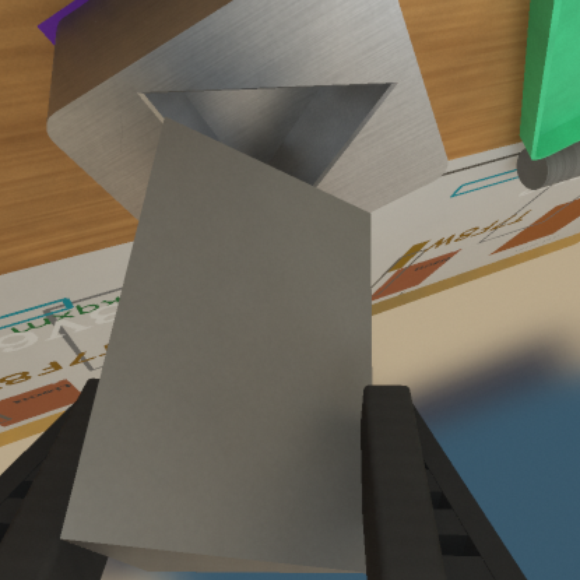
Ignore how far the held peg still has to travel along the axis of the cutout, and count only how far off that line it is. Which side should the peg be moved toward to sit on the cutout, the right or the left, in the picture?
right
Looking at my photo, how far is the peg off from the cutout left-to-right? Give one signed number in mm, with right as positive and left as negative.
-7.3 mm
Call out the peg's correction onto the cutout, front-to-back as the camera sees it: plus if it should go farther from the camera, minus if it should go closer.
+1.5 mm
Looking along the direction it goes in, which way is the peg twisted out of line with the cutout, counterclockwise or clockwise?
It's twisted 26° clockwise out of line.
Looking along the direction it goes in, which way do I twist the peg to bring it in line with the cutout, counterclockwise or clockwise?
Twist it 26° counterclockwise.
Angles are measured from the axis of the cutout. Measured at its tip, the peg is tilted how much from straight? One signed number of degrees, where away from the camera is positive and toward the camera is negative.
-6°
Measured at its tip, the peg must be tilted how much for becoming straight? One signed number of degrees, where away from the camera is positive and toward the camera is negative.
+6°
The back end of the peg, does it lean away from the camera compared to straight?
Yes
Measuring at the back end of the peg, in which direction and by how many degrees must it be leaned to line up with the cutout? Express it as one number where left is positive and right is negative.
-16°
